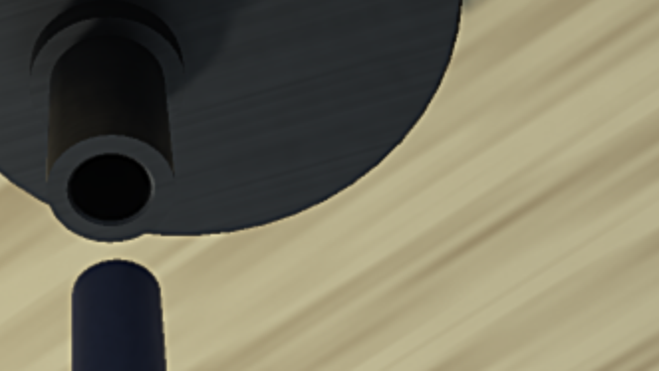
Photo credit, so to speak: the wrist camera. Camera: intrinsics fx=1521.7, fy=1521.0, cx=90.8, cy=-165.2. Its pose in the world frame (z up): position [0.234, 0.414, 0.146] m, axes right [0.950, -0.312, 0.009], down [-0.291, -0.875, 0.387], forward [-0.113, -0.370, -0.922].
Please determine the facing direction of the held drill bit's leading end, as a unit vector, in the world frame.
[0.00, 0.00, -1.00]

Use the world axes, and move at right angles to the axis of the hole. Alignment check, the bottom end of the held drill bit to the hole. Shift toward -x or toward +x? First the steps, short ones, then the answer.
Move to the right ≈ -0.1 mm, along [0.96, -0.28, 0.00]
Move away from the viewer ≈ 3.4 mm, along [-0.28, -0.96, 0.00]
x: -0.1 × 0.96 + 3.4 × -0.28 = -1.0 mm
So: -x

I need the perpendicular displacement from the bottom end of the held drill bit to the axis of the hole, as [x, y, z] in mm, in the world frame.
[-1.1, -3.3, 0.0]

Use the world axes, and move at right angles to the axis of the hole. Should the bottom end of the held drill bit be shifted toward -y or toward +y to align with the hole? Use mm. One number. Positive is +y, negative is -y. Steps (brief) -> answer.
Move to the right ≈ -0.1 mm, along [0.96, -0.28, 0.00]
Move away from the viewer ≈ 3.4 mm, along [-0.28, -0.96, 0.00]
y: -0.1 × -0.28 + 3.4 × -0.96 = -3.2 mm
So: -3.2

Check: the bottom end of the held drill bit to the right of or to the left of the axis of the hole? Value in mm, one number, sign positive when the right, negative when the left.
0.1

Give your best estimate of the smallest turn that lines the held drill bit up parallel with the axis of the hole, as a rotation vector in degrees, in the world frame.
[0, 0, 0]

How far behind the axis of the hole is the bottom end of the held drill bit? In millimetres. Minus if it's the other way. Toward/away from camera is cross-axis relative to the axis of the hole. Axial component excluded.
-3.4

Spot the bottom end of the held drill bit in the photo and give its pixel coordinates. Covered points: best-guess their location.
(116, 289)

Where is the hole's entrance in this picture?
(110, 189)

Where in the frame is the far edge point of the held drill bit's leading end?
(117, 317)

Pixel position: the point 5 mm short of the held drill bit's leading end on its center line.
(117, 334)

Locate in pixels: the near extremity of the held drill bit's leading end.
(115, 260)

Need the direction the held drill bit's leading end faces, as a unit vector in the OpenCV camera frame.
[-0.01, -0.39, 0.92]

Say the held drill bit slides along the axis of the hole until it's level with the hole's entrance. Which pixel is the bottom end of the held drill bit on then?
(111, 157)
